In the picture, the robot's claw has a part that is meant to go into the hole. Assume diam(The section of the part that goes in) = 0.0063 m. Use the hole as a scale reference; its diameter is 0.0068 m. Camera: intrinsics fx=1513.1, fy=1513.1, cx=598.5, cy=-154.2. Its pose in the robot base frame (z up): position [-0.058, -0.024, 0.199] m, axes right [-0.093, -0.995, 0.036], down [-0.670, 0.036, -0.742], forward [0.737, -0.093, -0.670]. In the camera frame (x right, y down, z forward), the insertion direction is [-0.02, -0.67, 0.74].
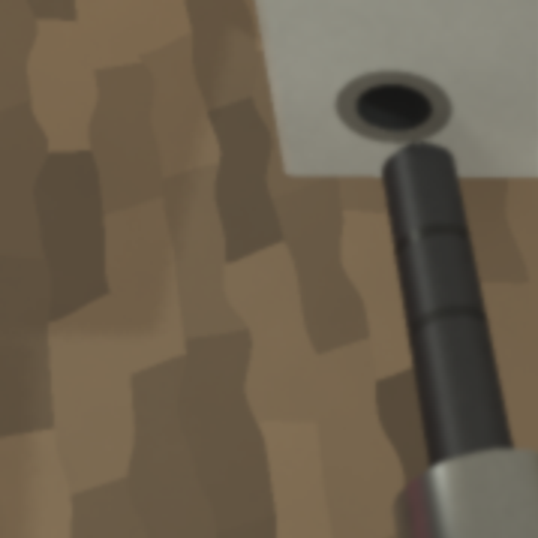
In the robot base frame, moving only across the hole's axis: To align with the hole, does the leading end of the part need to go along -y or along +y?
+y
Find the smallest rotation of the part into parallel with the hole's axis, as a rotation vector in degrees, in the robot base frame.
[0, 0, -13]
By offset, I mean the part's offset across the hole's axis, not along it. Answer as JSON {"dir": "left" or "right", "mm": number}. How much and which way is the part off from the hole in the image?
{"dir": "right", "mm": 2}
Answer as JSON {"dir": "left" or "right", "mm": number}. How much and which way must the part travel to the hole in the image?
{"dir": "left", "mm": 2}
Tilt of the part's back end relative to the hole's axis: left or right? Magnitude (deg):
Right, 13°
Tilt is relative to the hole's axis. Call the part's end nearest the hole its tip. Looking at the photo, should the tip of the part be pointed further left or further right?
It should be pointed further right.
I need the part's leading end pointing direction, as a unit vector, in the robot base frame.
[0.99, 0.14, 0.01]
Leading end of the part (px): (416, 158)
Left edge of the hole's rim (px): (355, 104)
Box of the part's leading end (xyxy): [391, 142, 442, 173]
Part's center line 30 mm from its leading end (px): (478, 492)
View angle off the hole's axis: 52°
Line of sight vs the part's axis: 54°
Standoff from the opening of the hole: 5 mm
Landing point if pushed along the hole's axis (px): (420, 113)
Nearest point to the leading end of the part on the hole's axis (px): (389, 152)
